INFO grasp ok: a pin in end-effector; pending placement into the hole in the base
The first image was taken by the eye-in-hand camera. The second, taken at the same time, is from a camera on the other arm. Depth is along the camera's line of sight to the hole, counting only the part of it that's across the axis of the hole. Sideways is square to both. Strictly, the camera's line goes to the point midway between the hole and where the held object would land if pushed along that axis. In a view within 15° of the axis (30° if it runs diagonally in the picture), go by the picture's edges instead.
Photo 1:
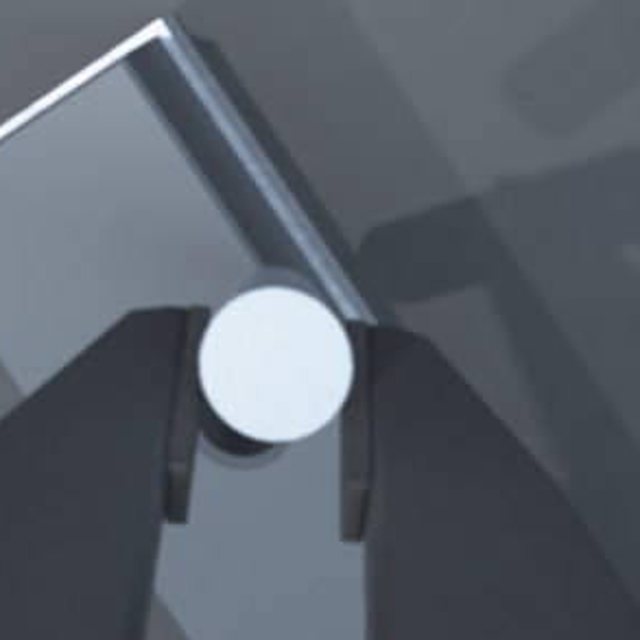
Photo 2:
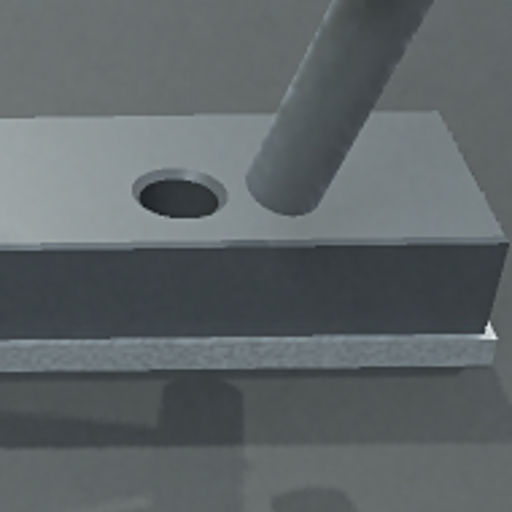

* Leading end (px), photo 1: [274, 315]
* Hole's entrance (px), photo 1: [238, 416]
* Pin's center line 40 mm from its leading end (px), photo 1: [275, 354]
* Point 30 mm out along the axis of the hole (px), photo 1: [164, 568]
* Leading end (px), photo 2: [283, 186]
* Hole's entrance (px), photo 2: [179, 193]
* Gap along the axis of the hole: 8 mm
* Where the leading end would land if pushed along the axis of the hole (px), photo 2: [272, 248]
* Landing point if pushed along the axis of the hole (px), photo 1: [289, 286]
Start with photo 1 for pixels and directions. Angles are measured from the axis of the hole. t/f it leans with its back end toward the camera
true
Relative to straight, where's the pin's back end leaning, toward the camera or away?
It's leaning toward the camera.
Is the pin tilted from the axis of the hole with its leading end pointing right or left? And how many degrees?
Left, 2 degrees
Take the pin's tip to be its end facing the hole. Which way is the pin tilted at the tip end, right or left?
Left
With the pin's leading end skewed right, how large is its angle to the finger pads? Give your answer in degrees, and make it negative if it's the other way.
0
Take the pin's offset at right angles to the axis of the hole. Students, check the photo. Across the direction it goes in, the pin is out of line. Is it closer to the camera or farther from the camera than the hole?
Closer
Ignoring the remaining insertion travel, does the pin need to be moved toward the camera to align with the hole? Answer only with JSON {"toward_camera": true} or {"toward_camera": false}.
{"toward_camera": false}
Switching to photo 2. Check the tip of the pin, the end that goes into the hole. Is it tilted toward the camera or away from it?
Away from it
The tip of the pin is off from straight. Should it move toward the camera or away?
toward
